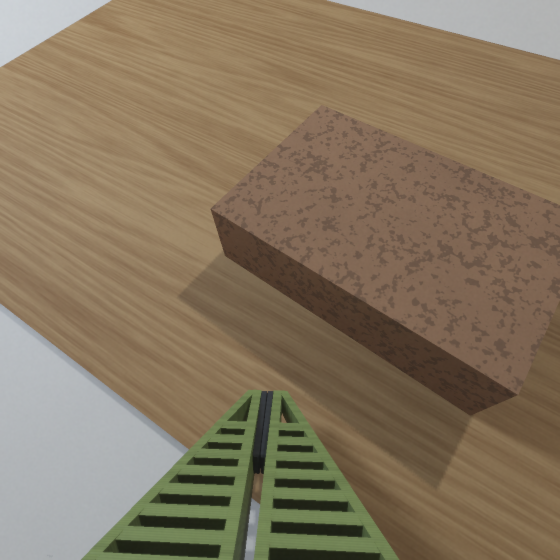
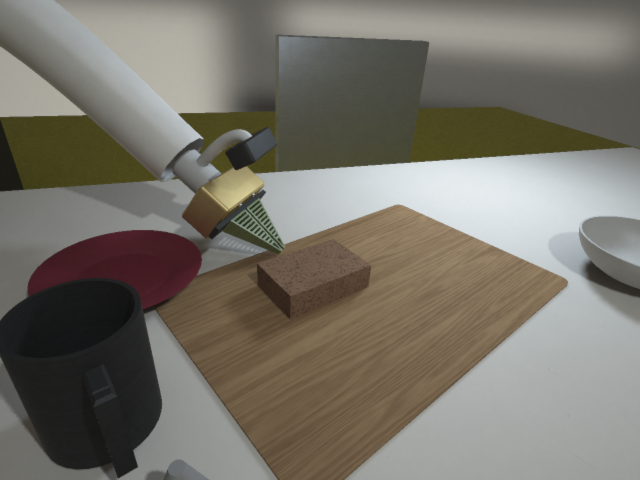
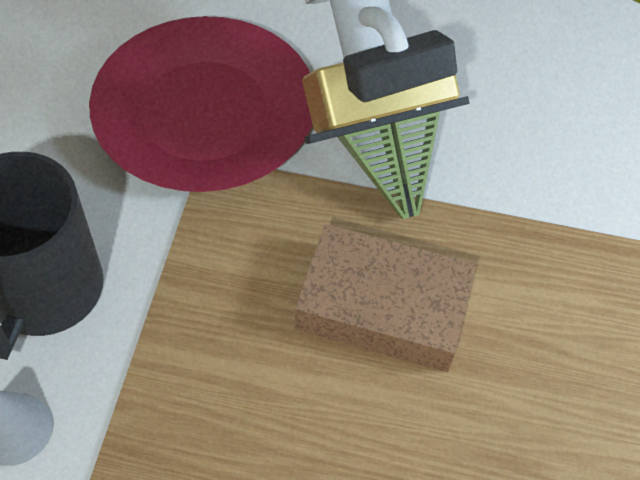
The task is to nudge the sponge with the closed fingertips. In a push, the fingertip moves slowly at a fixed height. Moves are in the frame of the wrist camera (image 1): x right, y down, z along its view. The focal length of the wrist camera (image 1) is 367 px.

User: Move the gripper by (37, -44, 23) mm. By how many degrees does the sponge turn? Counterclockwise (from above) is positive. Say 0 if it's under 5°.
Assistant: 0

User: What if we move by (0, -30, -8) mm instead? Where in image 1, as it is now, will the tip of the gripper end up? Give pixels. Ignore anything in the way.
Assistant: (267, 305)

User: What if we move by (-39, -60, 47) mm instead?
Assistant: (184, 229)

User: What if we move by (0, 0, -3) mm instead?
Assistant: (267, 402)

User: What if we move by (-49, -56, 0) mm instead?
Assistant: (112, 222)
